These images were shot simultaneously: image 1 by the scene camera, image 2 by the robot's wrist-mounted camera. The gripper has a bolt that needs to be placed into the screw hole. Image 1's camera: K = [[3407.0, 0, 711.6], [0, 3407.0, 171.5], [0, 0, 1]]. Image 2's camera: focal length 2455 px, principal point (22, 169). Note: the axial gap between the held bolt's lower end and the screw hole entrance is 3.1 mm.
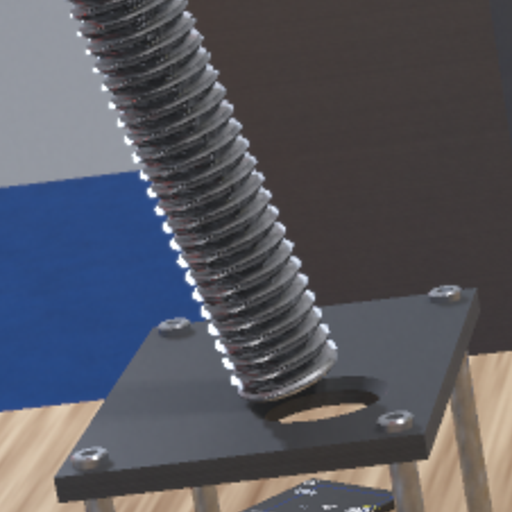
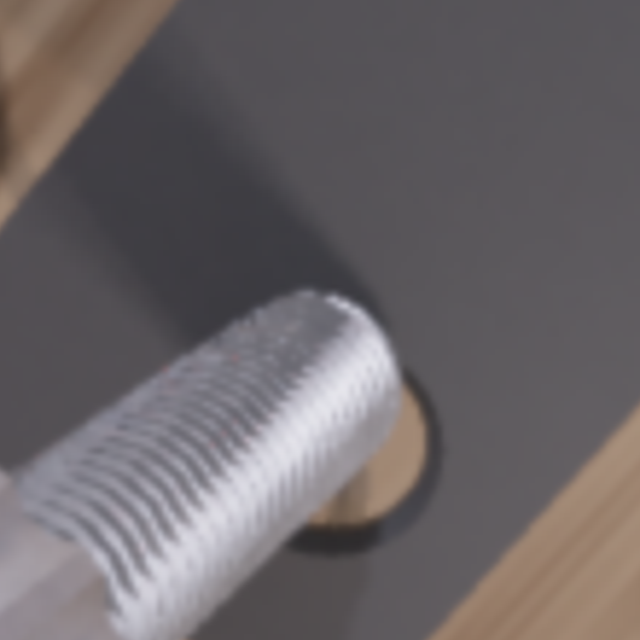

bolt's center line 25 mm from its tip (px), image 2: (239, 442)
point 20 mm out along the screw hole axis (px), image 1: (302, 292)

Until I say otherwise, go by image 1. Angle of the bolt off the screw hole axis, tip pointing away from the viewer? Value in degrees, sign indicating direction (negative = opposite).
5.0
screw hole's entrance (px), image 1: (320, 398)
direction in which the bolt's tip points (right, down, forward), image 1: [0.33, 0.88, 0.34]
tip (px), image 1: (289, 376)
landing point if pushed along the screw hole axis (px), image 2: (317, 372)
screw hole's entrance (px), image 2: (327, 447)
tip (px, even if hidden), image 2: (315, 380)

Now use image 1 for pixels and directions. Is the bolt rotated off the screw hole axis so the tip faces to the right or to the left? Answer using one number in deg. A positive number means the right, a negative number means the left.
12.7

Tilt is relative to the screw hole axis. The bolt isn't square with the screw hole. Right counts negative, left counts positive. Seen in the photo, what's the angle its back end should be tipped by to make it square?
-12.7°

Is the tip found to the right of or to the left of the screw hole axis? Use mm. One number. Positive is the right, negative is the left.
-5

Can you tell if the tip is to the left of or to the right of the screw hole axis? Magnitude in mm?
5 mm left
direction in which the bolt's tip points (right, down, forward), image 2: [0.41, -0.16, 0.90]

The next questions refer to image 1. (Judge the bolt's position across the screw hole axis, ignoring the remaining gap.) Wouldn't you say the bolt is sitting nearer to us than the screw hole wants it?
No
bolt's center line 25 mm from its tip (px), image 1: (237, 256)
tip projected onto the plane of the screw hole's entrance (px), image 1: (292, 392)

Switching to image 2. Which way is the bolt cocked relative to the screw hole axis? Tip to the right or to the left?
right

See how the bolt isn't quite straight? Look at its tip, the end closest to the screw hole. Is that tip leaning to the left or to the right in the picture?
Right
